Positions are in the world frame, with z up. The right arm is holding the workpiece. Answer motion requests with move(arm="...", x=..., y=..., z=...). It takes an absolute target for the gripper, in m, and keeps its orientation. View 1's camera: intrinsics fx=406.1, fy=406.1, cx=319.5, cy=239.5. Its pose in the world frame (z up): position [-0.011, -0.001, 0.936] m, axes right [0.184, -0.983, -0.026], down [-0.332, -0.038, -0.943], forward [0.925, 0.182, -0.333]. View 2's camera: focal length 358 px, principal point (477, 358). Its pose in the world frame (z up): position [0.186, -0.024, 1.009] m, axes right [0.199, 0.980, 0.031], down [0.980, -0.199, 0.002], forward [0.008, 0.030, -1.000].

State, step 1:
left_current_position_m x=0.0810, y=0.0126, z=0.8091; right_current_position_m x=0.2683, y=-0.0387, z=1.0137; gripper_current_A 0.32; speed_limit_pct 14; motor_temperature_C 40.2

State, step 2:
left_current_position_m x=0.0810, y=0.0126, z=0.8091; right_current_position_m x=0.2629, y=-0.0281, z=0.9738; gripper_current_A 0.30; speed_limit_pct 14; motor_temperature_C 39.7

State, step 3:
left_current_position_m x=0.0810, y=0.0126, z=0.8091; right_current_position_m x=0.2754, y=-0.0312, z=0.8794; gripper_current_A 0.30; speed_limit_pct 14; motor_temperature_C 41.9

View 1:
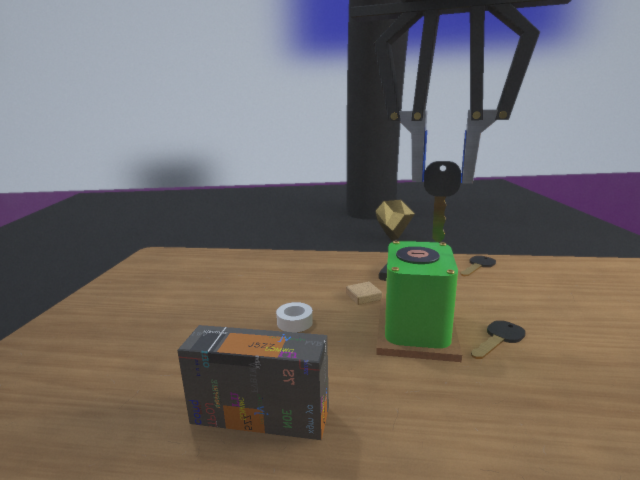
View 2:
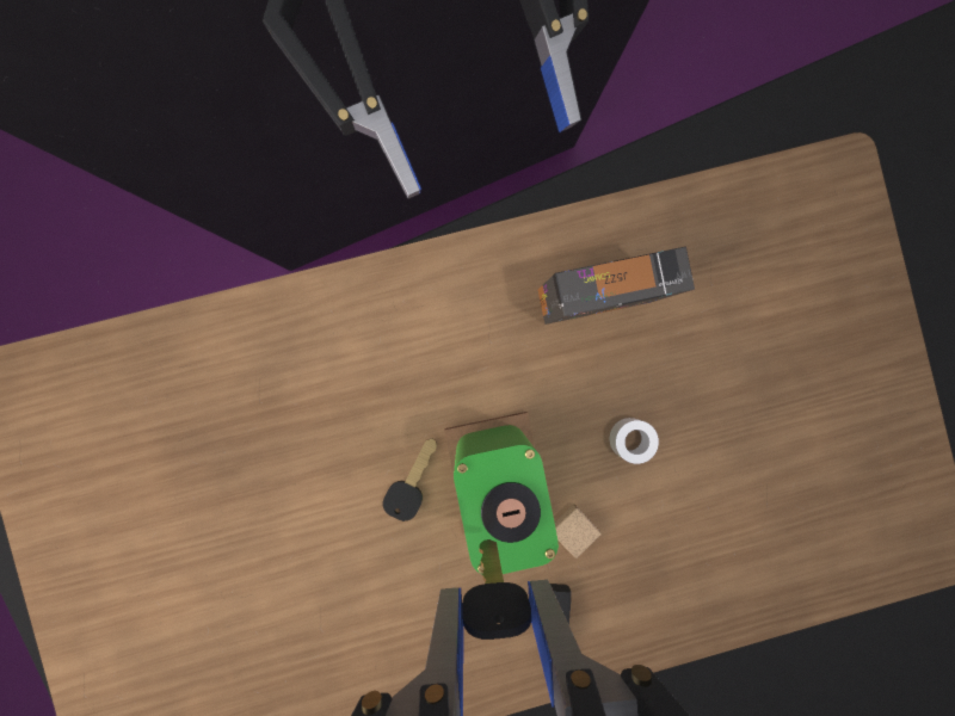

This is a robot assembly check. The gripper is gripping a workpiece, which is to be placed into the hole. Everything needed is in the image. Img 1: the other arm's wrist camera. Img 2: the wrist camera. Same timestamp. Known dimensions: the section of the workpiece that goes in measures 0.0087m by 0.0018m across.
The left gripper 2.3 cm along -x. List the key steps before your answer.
Now at x=0.0810, y=0.0126, z=0.8091
Move by x=-0.0230, y=0.0000, z=0.0000
x: 0.0810 - 0.0230 = 0.0580
y: 0.0126 + 0.0000 = 0.0126
z: 0.8091 + 0.0000 = 0.8091
Final answer: move(arm="left", x=0.0580, y=0.0126, z=0.8091)
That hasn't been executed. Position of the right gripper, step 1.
x=0.2683, y=-0.0387, z=1.0137
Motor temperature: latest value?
41.9 C
